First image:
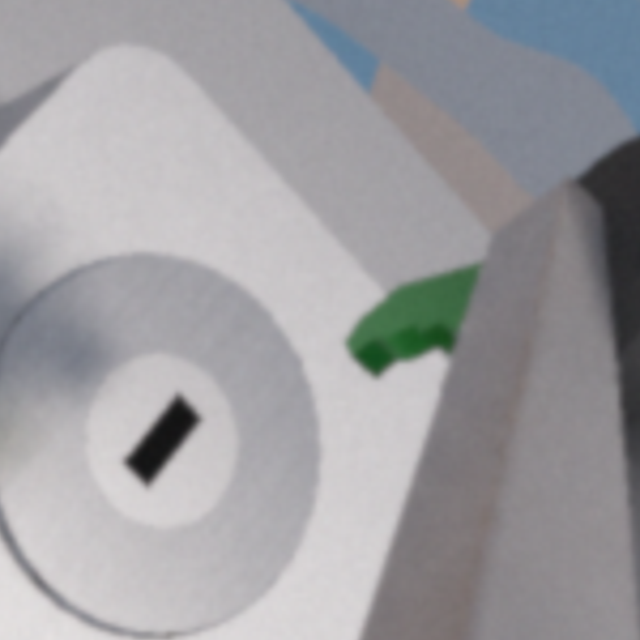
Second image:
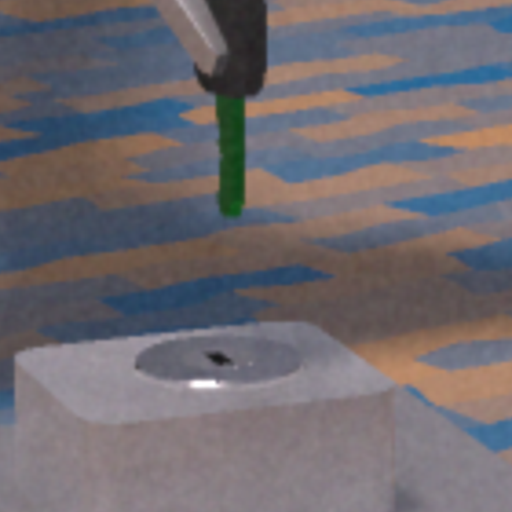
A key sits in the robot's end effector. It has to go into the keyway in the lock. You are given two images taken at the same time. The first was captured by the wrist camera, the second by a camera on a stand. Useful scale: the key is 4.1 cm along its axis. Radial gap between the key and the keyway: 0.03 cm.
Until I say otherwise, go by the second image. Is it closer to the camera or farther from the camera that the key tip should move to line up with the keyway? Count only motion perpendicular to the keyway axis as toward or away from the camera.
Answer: farther

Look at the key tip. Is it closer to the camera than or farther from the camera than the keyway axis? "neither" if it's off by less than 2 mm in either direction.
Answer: closer

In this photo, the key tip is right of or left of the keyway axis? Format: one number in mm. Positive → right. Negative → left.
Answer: 2.2

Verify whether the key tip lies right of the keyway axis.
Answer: yes

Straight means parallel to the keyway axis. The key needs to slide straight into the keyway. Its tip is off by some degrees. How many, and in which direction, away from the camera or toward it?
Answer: 6.7 degrees, toward the camera.
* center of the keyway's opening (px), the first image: (163, 440)
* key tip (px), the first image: (364, 341)
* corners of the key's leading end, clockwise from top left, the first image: (359, 317), (384, 340), (368, 364), (343, 341)
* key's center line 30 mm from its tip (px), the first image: (612, 278)
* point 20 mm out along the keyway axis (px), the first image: (308, 400)
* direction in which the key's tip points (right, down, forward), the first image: [-0.52, 0.25, 0.82]
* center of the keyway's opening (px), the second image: (218, 358)
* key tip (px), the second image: (230, 216)
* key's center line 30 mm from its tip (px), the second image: (228, 33)
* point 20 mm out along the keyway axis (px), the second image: (217, 241)
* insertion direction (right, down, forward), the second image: [0.02, 0.97, 0.23]
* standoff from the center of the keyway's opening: 25.0 mm
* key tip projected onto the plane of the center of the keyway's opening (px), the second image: (232, 363)
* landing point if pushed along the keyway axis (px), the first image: (178, 396)

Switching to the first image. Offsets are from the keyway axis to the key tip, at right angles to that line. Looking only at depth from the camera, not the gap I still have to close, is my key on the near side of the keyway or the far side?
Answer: It's on the far side.

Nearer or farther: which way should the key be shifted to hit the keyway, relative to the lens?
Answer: Nearer
